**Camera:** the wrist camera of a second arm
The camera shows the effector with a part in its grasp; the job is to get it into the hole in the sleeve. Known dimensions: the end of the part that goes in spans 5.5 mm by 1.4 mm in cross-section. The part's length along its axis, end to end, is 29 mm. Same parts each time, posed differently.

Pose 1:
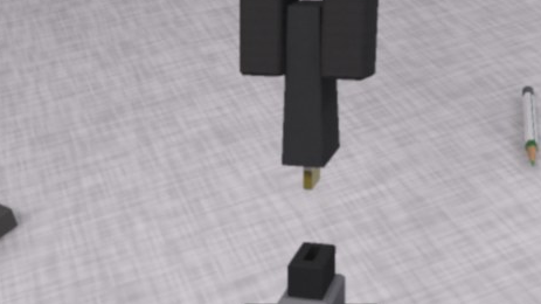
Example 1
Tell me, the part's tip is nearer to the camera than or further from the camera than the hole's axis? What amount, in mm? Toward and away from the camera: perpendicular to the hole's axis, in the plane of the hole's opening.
0.0 mm
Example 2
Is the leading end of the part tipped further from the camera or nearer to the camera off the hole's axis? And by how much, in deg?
0°
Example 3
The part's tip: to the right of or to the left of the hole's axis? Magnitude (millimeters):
0.0 mm
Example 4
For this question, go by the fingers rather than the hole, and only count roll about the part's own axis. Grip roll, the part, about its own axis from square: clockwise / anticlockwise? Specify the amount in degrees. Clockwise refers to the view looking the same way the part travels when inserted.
0°

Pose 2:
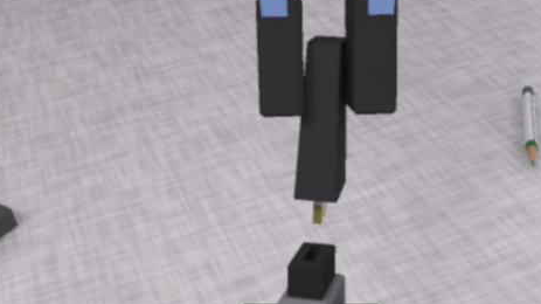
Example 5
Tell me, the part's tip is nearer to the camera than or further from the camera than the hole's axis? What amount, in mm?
1.7 mm nearer
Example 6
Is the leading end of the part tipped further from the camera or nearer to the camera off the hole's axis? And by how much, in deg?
2° nearer
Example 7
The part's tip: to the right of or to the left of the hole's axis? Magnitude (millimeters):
1.2 mm right
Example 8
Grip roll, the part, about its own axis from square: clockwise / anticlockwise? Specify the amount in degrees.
13° clockwise

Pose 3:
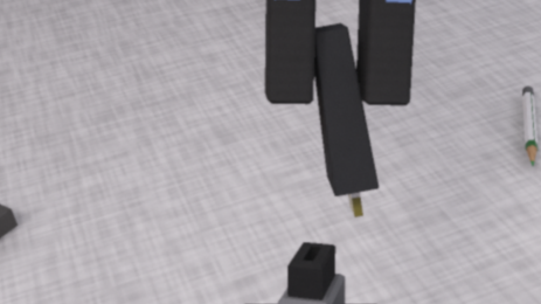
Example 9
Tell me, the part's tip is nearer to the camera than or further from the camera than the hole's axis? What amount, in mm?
5.0 mm nearer
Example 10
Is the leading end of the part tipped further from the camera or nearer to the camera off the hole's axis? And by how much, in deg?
2° nearer
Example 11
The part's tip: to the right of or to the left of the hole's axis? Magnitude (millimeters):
7.2 mm right
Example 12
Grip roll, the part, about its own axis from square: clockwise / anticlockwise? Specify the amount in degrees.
0°

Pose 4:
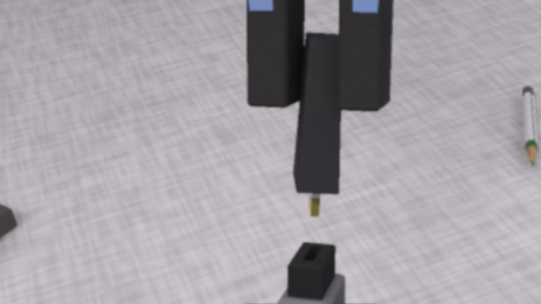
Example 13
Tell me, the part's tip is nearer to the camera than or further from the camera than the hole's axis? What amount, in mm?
1.2 mm further
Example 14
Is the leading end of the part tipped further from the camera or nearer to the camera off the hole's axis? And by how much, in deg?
3° nearer
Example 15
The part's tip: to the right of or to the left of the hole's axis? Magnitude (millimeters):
0.3 mm right
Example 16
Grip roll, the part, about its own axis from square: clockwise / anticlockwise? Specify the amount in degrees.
18° anticlockwise

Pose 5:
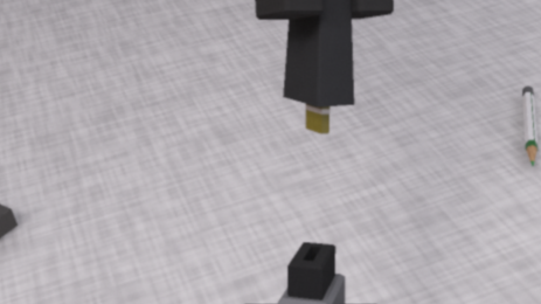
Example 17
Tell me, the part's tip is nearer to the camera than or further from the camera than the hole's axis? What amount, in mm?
3.1 mm further
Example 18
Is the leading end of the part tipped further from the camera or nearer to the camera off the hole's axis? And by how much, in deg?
5° nearer
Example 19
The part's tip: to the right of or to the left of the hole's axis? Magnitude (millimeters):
0.9 mm right

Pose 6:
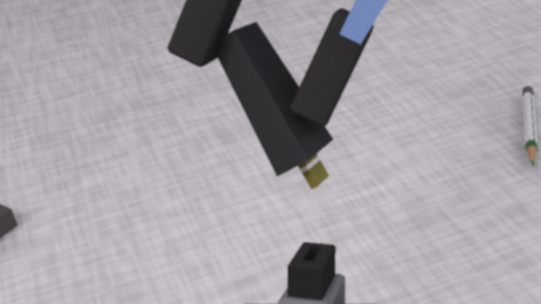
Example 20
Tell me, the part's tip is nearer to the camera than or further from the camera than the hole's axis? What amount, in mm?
6.2 mm further
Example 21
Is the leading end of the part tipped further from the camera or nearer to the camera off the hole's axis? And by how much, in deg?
11° nearer
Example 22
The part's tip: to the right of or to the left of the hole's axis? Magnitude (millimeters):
1.5 mm right
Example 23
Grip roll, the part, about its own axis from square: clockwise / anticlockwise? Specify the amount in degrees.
21° clockwise

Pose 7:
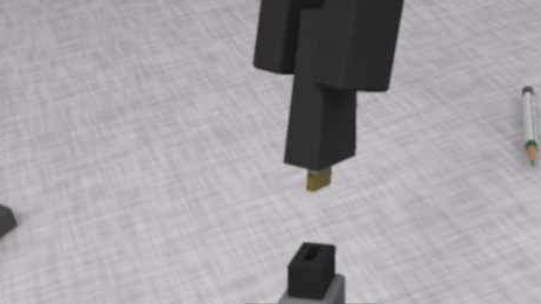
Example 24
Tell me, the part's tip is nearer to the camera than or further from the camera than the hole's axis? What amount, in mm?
1.9 mm further
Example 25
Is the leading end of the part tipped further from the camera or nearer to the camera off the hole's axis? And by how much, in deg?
0°
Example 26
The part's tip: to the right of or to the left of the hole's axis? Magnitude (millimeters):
1.1 mm right
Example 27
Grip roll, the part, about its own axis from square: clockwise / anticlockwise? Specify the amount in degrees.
13° anticlockwise

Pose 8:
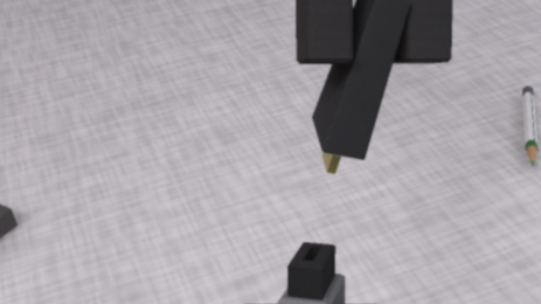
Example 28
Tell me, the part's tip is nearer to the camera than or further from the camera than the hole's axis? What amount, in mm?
2.8 mm nearer
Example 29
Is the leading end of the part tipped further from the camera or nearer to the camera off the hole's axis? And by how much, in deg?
9° further
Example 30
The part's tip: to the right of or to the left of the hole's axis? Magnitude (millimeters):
2.6 mm right
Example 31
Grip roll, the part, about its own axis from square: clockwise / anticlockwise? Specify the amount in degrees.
1° clockwise
